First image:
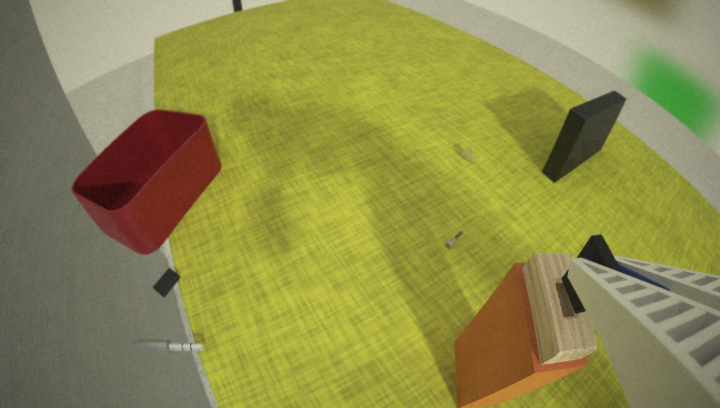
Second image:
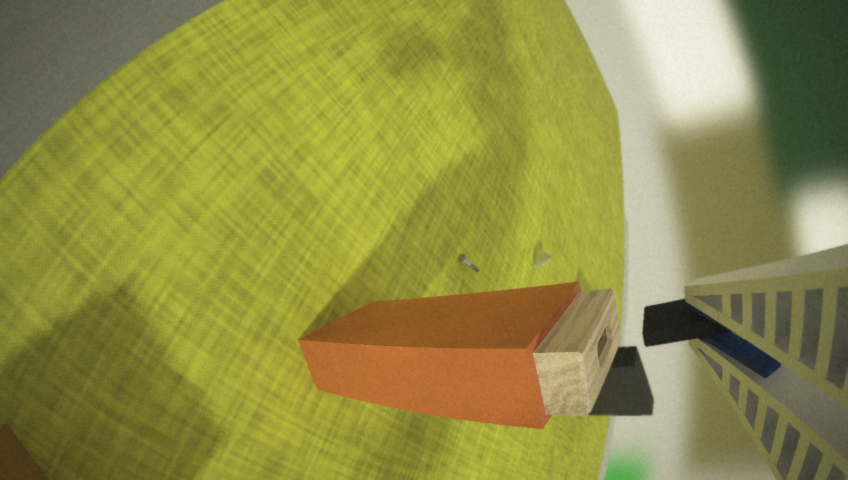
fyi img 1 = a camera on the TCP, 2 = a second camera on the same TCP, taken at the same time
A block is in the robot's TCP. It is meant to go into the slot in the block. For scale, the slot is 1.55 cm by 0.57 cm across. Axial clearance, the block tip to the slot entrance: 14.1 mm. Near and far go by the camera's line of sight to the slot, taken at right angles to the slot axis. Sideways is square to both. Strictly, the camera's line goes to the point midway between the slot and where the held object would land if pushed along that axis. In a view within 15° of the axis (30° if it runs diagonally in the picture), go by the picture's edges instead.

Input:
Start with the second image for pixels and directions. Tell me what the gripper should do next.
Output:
Swing the block's back end 4.0° down in the image and 2.4° toward the camera, pivoting on its leading end. Turn it 5.2° clockwise, as seen from its back end. Move the block 4.3 mm down in the image and 8.7 mm away from the camera. Then slide it straight in.

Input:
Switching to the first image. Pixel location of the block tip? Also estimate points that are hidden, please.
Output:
(572, 295)

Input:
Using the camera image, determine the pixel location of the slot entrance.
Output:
(566, 297)

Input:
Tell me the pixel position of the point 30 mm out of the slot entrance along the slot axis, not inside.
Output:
(607, 256)

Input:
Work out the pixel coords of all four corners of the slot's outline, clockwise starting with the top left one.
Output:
(556, 281), (567, 280), (576, 314), (565, 315)

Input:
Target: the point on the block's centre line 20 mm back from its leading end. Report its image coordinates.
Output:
(600, 261)

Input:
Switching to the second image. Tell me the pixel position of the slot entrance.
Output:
(605, 343)

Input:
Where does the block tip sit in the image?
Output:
(644, 326)

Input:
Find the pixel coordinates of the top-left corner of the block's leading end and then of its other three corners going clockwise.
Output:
(644, 308), (646, 319), (644, 345), (642, 333)

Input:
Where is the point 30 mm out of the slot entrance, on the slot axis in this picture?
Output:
(700, 335)

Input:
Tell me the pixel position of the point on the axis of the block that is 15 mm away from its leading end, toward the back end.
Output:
(695, 316)

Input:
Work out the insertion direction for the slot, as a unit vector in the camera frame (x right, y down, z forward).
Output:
[-0.75, 0.16, 0.65]

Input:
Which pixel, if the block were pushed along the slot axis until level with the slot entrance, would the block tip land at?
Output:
(597, 329)

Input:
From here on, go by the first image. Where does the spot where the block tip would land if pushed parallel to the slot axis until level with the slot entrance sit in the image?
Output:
(554, 312)

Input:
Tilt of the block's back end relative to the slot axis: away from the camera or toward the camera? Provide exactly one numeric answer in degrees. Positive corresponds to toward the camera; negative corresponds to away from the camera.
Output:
0.1

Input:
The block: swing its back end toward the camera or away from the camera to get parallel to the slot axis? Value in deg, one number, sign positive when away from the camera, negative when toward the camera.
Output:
0.1
